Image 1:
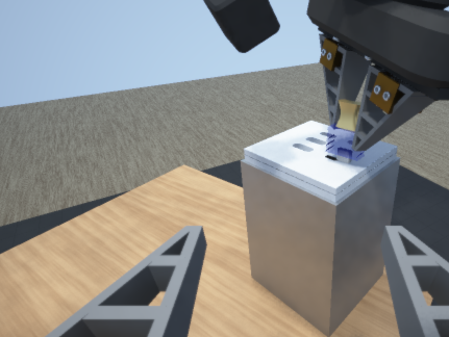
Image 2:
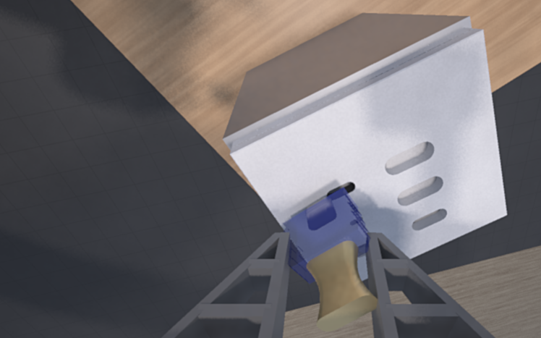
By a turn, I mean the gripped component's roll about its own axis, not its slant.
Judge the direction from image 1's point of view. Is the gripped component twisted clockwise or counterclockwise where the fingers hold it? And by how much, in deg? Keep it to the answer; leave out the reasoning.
counterclockwise, 30.1°
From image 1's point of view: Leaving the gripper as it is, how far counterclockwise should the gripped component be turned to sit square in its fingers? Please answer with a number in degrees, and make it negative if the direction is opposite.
-30.1
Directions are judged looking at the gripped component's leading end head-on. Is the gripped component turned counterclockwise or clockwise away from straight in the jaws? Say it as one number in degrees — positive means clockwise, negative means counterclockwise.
30.1
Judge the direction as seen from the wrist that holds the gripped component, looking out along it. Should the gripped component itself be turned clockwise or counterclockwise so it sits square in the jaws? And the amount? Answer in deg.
clockwise, 30.1°
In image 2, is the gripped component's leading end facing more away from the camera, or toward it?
away
